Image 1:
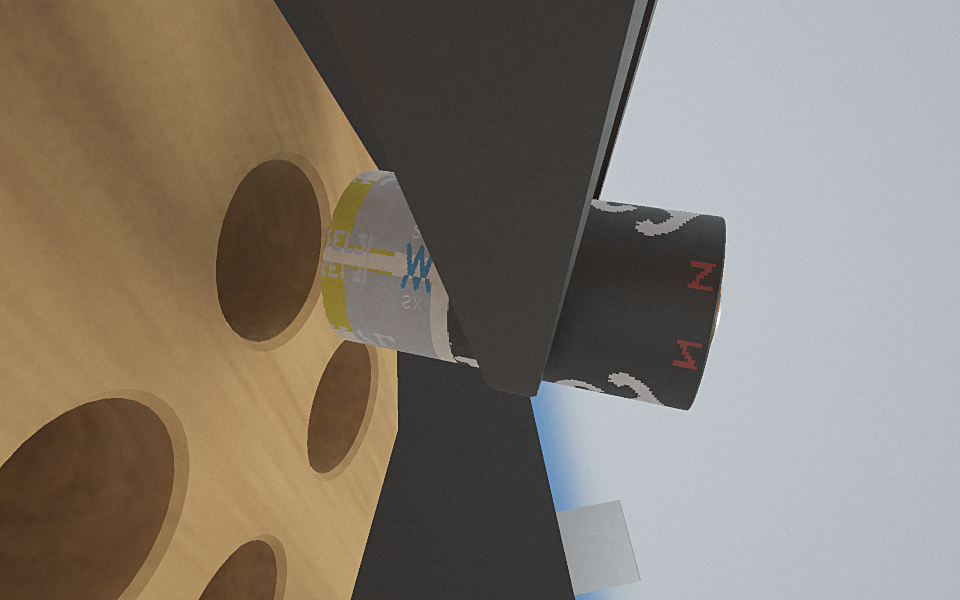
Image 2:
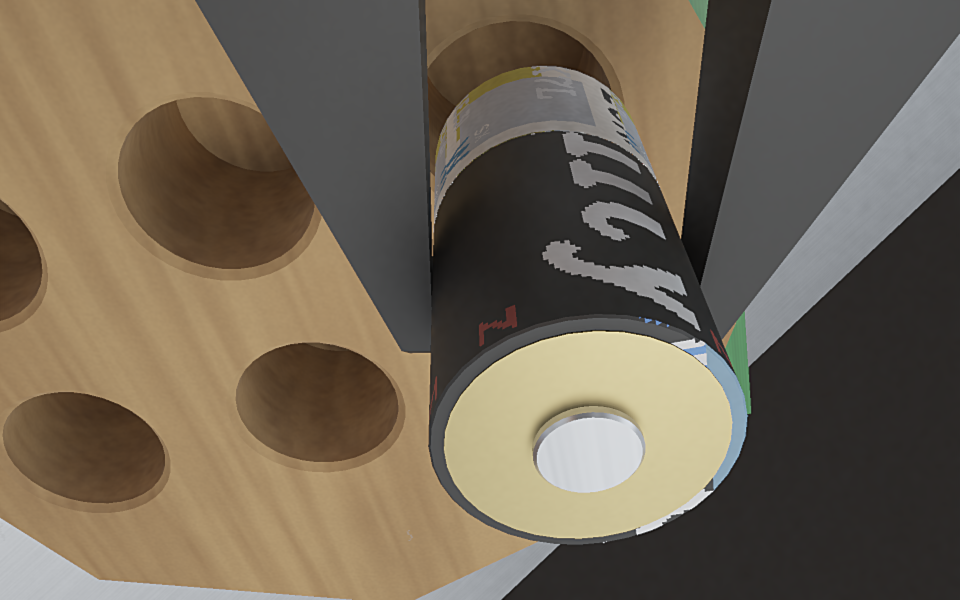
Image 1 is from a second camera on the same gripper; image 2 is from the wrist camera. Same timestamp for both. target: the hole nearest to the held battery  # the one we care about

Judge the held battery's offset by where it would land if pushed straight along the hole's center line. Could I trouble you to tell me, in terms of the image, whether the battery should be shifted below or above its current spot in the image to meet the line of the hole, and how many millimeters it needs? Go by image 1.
Below, 1.7 mm

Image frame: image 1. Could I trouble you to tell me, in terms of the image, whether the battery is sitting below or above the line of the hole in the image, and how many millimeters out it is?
Above, 1.7 mm

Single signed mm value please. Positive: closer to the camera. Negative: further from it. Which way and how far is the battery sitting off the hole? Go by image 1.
-1.4
